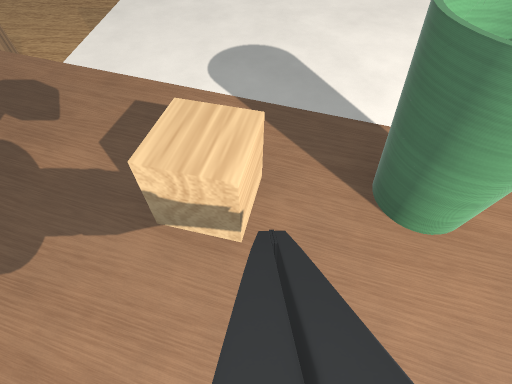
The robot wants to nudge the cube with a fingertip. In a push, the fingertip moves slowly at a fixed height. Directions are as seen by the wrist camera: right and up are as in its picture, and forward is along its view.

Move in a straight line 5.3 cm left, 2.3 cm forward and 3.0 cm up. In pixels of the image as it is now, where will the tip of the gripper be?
(167, 178)

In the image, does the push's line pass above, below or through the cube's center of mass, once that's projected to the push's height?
Below it

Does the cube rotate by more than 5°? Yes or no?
Yes

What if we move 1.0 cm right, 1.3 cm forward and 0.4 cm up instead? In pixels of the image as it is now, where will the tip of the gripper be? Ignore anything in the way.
(290, 230)

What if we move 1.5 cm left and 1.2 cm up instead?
(238, 216)

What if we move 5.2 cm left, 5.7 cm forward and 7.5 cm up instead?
(184, 109)

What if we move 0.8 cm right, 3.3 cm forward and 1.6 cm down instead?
(281, 261)
